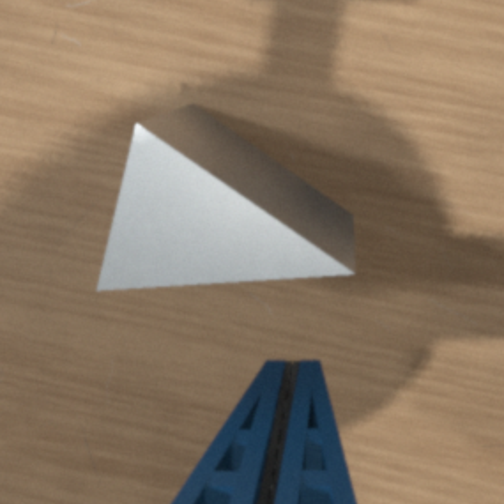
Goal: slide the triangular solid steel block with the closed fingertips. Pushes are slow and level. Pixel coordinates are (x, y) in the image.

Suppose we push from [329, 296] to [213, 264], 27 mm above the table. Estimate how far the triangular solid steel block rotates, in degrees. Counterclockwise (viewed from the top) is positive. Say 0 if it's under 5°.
0
